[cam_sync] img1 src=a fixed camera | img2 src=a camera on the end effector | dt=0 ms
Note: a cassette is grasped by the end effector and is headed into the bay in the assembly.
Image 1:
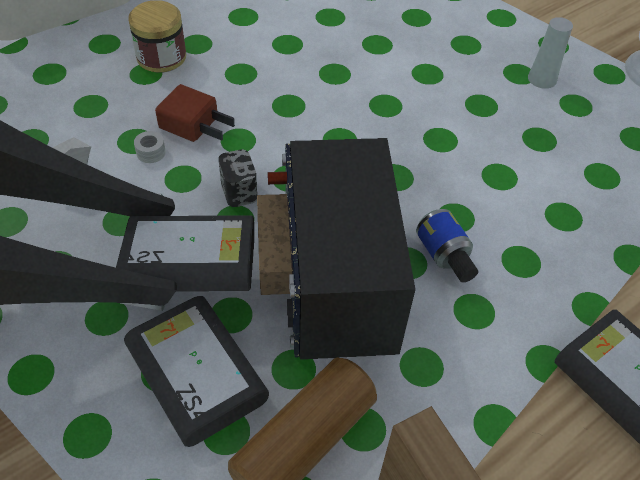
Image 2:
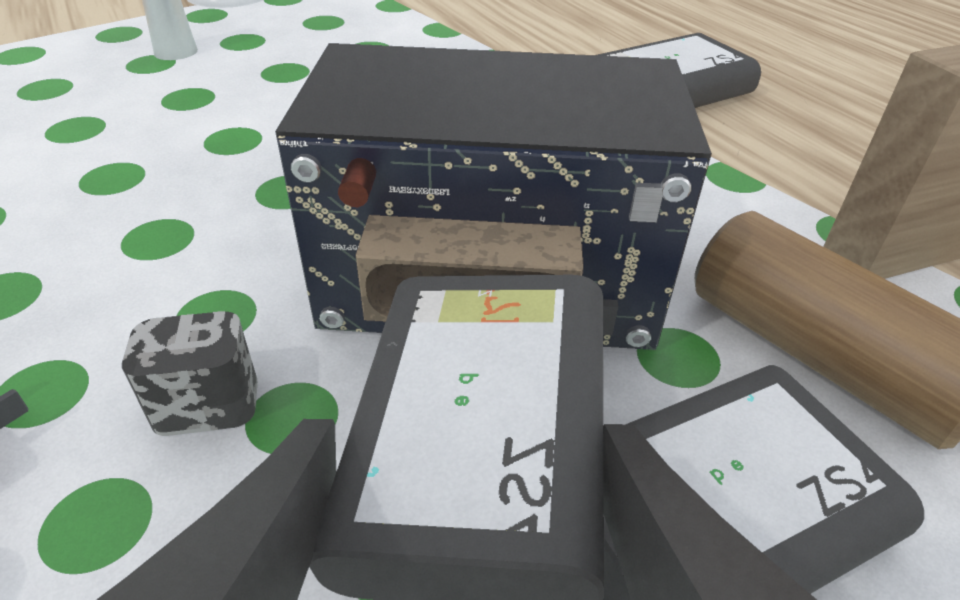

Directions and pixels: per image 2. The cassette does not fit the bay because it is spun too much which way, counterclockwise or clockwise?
counterclockwise
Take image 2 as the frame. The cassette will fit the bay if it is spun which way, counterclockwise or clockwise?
clockwise
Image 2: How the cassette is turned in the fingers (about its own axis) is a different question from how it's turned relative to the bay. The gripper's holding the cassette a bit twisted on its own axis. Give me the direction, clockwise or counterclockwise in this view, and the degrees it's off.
Counterclockwise, 9°
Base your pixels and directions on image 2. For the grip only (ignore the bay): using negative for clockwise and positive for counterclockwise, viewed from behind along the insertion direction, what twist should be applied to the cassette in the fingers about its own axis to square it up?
-9°
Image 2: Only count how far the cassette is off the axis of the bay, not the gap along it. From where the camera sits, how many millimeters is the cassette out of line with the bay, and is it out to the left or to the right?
6 mm, to the right
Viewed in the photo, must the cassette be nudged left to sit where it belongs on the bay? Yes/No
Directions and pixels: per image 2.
Yes
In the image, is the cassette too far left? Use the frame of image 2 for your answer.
No
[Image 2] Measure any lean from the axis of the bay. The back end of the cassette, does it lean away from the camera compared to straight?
Yes
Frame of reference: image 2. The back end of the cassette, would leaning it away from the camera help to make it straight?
No
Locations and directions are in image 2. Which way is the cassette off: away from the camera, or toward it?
toward
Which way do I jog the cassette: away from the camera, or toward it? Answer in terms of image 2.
away
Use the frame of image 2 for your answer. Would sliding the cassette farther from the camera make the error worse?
No
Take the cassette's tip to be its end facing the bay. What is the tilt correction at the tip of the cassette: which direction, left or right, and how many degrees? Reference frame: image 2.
Left, 4°
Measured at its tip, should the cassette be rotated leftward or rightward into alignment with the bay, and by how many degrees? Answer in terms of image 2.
Leftward, 4°
